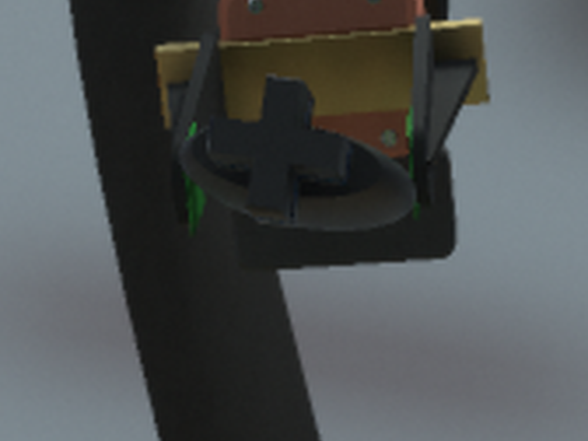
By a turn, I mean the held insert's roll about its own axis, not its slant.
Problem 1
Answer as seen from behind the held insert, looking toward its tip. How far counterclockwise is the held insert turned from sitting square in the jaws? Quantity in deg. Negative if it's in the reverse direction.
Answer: 13
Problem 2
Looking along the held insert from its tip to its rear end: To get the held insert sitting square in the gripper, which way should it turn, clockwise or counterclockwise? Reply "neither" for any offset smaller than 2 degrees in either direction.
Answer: Counterclockwise
